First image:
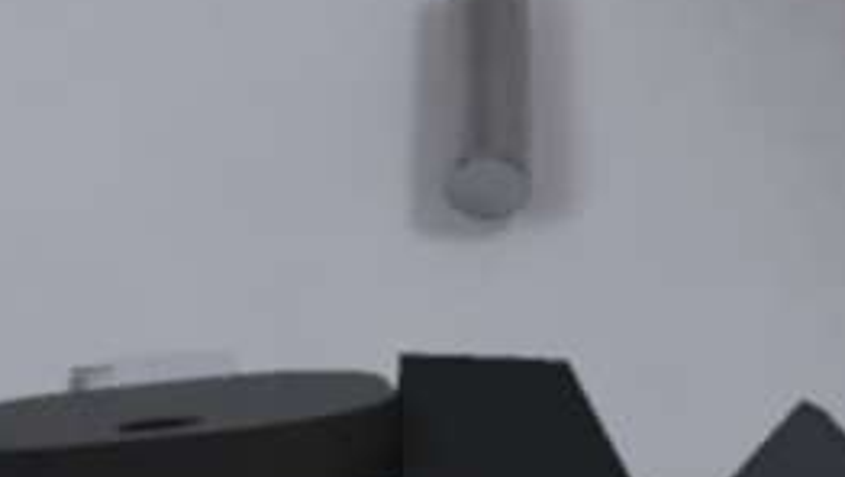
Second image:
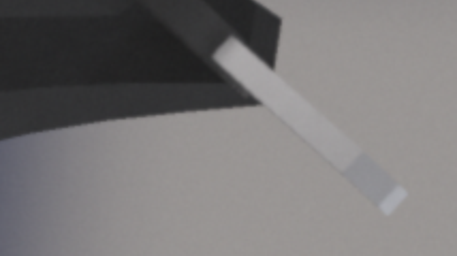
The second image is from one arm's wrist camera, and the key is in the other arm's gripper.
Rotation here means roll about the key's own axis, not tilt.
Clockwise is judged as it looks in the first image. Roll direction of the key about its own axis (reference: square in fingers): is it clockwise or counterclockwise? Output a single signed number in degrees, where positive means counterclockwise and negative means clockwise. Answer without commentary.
7
